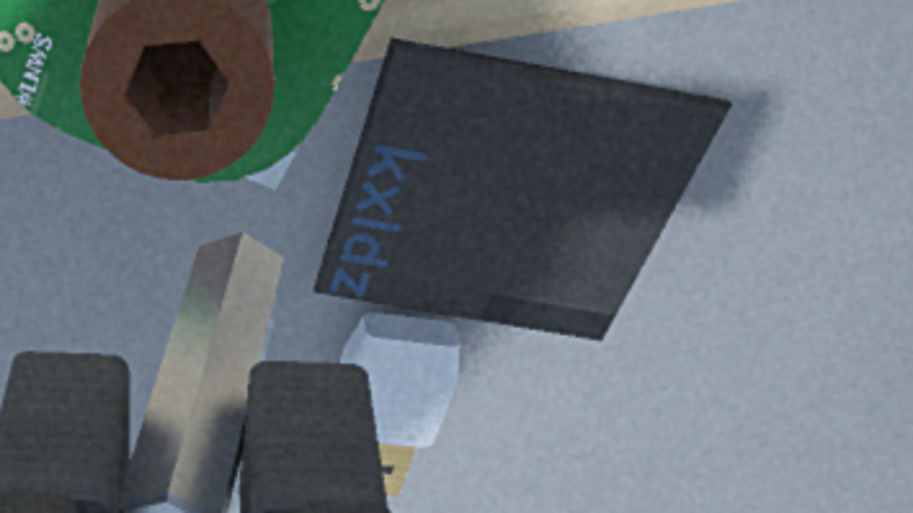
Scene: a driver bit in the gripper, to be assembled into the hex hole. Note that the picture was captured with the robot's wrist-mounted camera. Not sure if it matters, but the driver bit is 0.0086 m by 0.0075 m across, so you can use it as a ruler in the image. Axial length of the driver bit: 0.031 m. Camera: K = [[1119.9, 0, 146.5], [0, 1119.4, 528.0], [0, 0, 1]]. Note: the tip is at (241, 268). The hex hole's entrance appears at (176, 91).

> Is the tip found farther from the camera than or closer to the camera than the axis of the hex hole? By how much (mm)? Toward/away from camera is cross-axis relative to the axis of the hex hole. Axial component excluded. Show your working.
Tip at (241, 268), hex hole at (176, 91)
Gap along the axis ≈ 9.1 mm
Pushed straight in, it lands at (241, 215)
Its miss has a component of 121.2 px farther from the camera
Scale that way ≈ 10.36 px/mm
Offset = 121.2 / 10.36 = 11.7 mm
Answer: Farther, 11.7 mm
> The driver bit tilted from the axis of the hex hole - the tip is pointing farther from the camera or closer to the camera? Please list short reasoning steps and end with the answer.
Tip at (241, 268)
20 mm back along its center line: (195, 430)
If it were straight, that would be at (239, 413)
The difference has a component of 23.0 px farther from the camera
At about 10.0 px/mm, that's 23.0 / 10.0 = 2.3 mm
Its back end leans asin(2.3 / 20) = 7° that way, so its tip points closer to the camera
Answer: Closer
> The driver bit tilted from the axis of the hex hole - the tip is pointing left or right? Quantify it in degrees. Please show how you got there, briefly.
Tip at (241, 268)
20 mm back along its center line: (195, 430)
If it were straight, that would be at (239, 413)
The difference has a component of 42.5 px left
At about 13.02 px/mm, that's 42.5 / 13.02 = 3.3 mm
Its back end leans asin(3.3 / 20) = 9° that way, so its tip points right
Answer: Right, 9°
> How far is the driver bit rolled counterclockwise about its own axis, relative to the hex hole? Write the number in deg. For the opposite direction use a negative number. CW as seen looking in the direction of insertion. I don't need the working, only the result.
22
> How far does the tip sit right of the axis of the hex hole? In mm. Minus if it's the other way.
6.4
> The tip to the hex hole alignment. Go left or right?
Left
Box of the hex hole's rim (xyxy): [126, 42, 226, 136]
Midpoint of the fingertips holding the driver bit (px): (186, 426)
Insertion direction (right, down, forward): [0.06, -0.71, 0.70]
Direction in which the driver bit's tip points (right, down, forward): [0.23, -0.77, 0.60]
